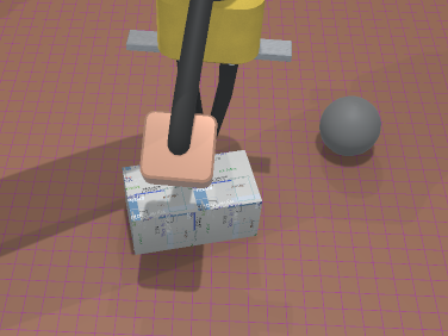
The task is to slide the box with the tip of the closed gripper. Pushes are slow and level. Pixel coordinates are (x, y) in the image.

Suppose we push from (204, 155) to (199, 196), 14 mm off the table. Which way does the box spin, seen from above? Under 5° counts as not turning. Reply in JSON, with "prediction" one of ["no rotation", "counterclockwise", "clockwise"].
{"prediction": "clockwise"}
